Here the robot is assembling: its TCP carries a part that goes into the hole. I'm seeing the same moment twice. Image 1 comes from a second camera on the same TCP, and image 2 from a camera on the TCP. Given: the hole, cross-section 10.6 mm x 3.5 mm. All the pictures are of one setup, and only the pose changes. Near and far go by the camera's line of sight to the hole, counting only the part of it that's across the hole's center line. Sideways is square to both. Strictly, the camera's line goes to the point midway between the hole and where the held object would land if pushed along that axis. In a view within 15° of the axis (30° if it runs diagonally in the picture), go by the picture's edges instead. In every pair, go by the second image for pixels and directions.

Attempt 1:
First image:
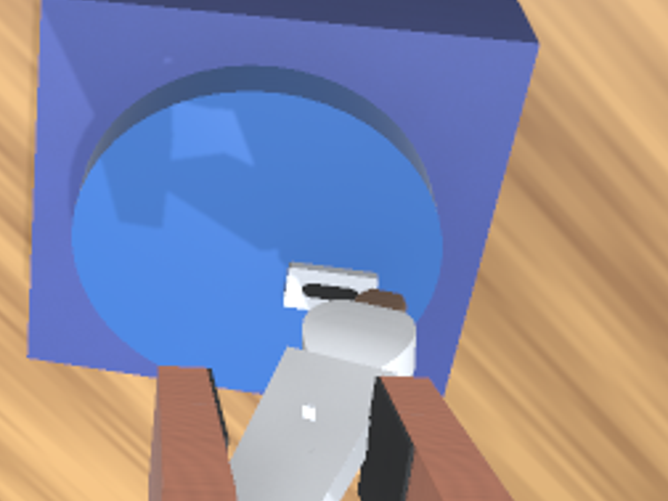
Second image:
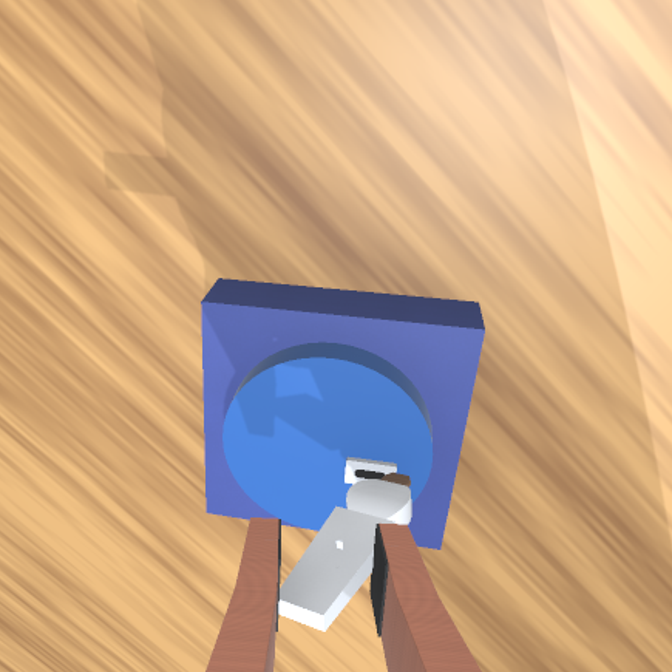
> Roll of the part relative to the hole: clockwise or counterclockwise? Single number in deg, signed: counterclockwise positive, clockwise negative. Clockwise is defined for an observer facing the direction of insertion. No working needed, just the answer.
9

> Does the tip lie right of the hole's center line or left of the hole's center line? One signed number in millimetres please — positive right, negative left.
9.7

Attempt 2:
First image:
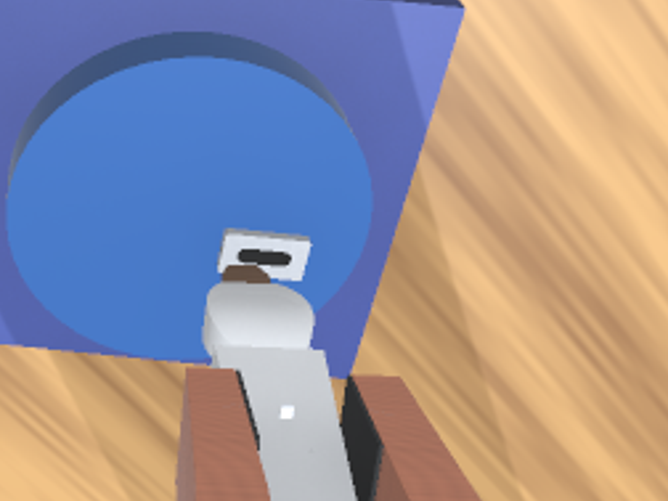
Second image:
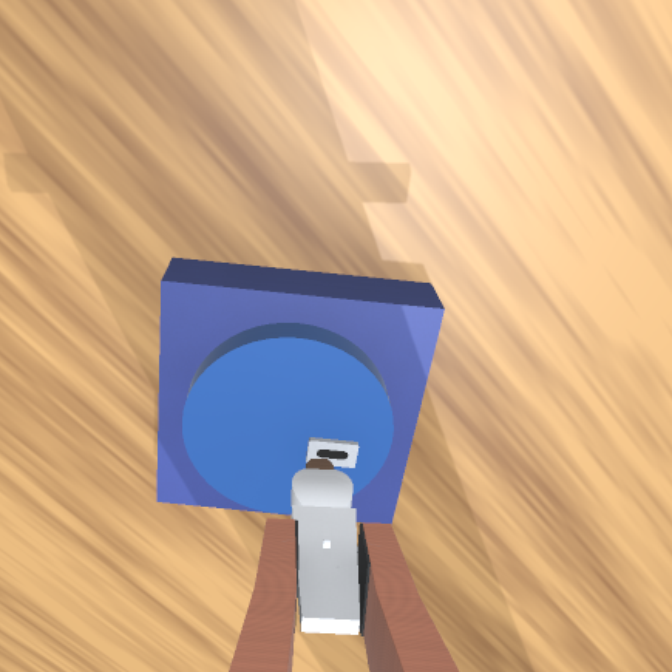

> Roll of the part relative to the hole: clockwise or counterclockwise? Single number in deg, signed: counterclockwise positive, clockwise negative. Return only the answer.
4

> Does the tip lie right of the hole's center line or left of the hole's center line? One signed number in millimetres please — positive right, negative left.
-4.5

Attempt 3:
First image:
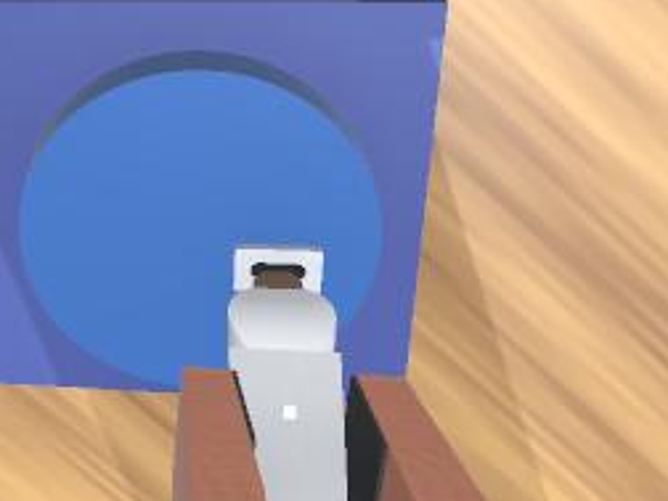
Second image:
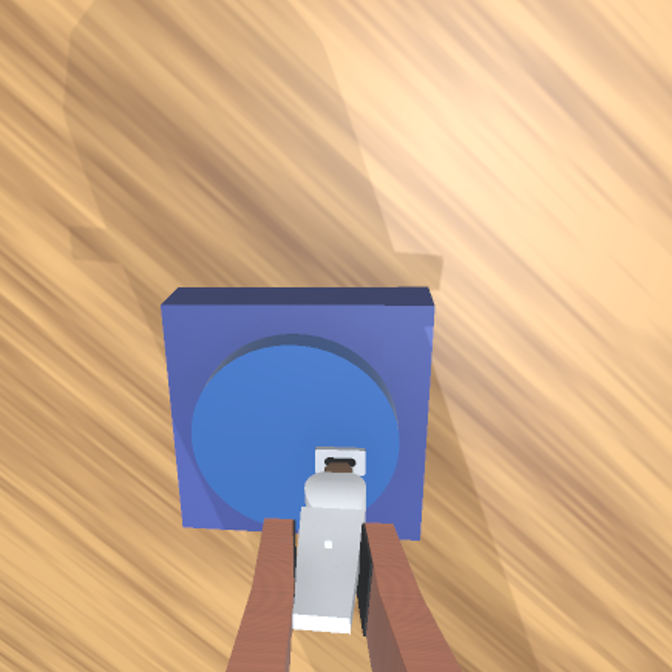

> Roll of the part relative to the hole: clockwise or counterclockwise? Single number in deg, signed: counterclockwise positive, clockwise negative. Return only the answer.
2

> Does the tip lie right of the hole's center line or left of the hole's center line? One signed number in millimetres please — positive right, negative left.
-0.3

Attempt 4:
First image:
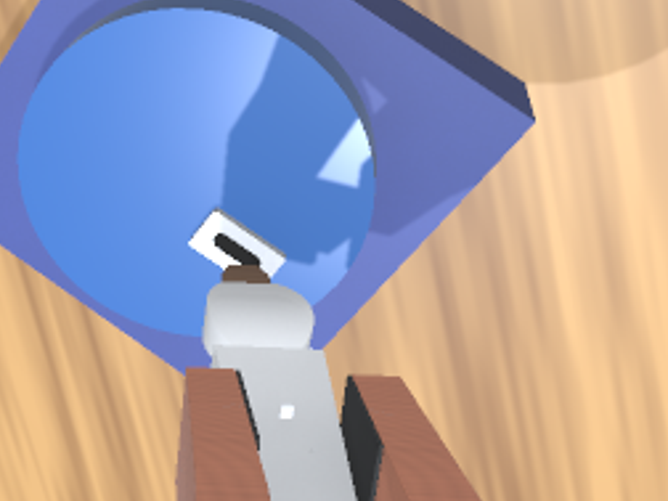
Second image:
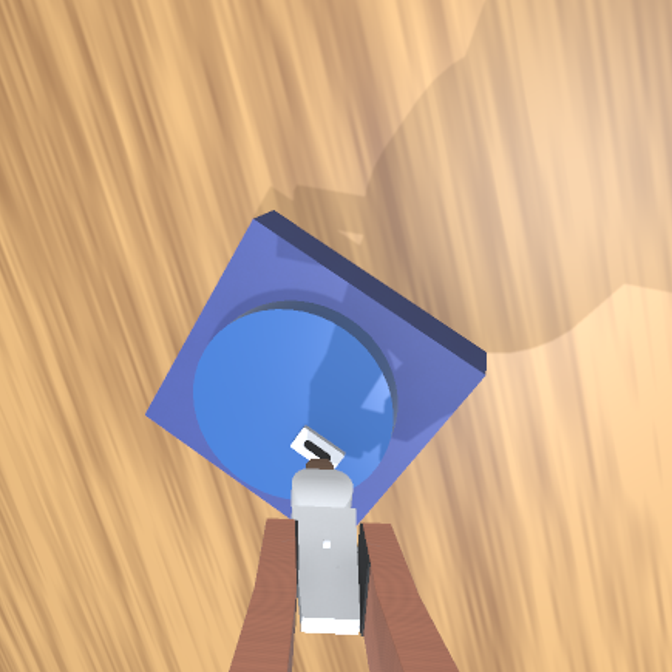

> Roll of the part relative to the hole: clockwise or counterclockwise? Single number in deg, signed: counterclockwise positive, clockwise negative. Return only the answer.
28

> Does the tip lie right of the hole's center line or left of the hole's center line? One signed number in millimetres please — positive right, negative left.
2.2

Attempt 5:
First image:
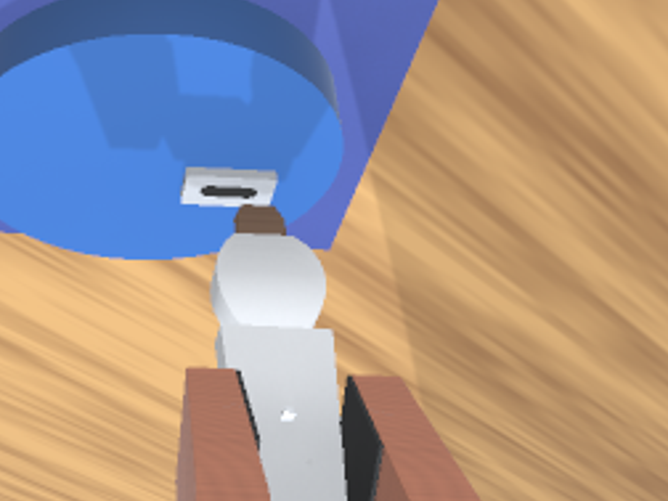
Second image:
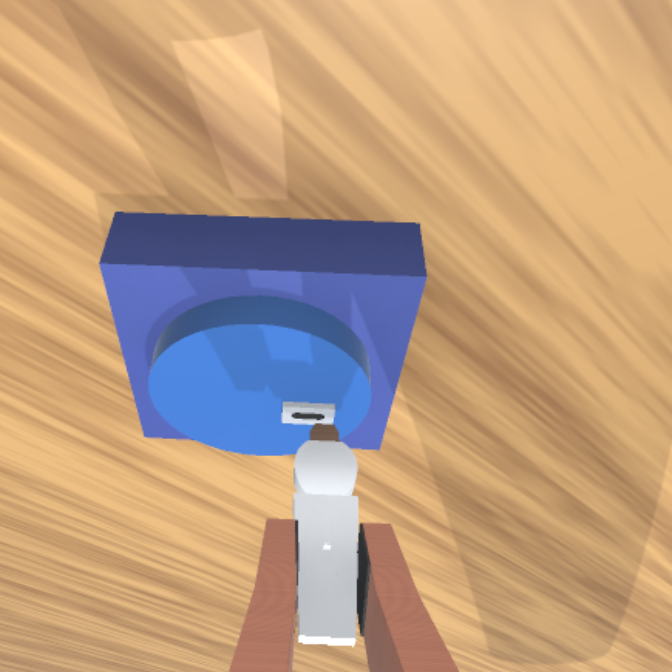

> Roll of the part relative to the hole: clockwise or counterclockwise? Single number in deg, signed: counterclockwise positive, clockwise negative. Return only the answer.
0

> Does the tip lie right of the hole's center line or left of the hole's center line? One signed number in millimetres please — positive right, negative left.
5.2

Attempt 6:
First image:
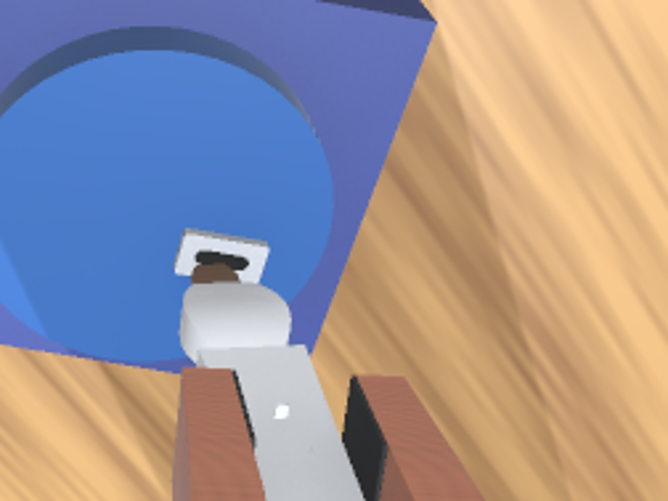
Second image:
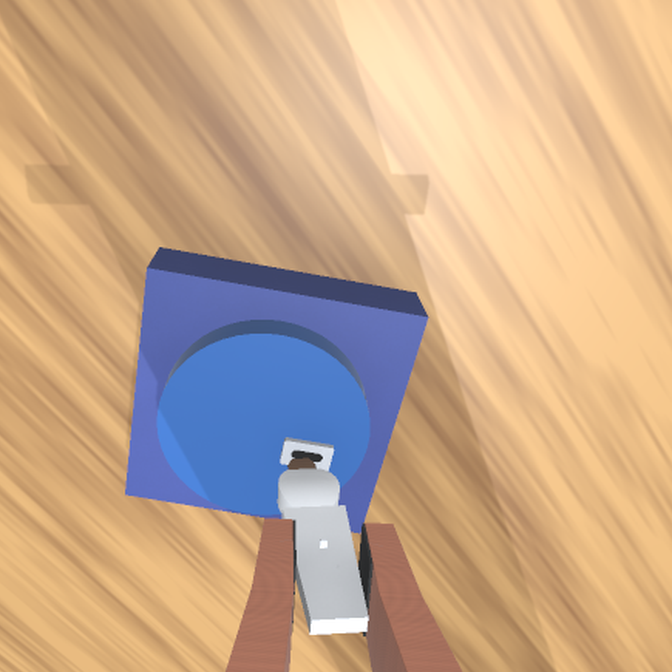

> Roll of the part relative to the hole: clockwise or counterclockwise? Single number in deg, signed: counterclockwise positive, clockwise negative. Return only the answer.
9

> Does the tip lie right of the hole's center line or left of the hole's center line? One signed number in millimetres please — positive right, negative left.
-2.2
